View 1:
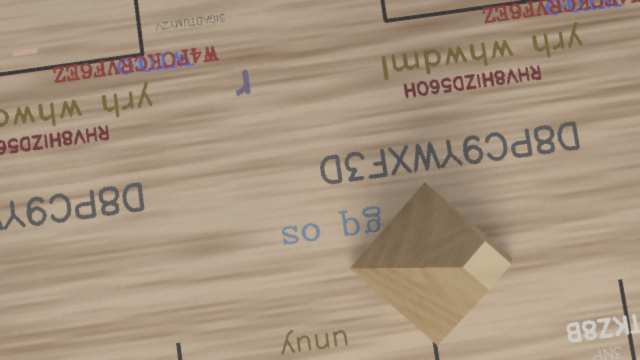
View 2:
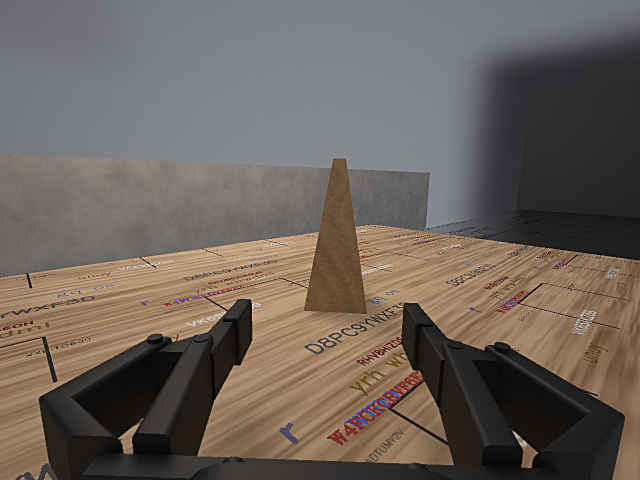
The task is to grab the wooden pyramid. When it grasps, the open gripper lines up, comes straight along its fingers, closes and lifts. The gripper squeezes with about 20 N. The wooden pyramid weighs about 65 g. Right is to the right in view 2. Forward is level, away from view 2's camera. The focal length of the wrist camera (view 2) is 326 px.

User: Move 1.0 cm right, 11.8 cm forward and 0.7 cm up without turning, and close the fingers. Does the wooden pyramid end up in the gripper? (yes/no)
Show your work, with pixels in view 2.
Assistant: Open fingertips: [295, 249] and [378, 251]
Their height above the table: 4.3 cm
Way in: clear.
The fingers overlap it by 1.8 cm from their tips.
Width at the pads: 3.7 cm
Once gripped, the pads press on it about 10° from head-on.
Weight: about 65 g
Center of mass: [337, 259]
The pads can hold that.
Answer: yes

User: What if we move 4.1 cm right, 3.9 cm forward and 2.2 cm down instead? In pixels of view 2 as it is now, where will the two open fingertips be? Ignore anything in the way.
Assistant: [337, 328] and [453, 331]

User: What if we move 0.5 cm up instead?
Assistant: [252, 309] and [402, 312]

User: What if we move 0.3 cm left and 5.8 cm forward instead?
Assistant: [266, 280] and [374, 282]

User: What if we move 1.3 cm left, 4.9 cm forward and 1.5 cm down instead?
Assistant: [248, 308] and [359, 311]
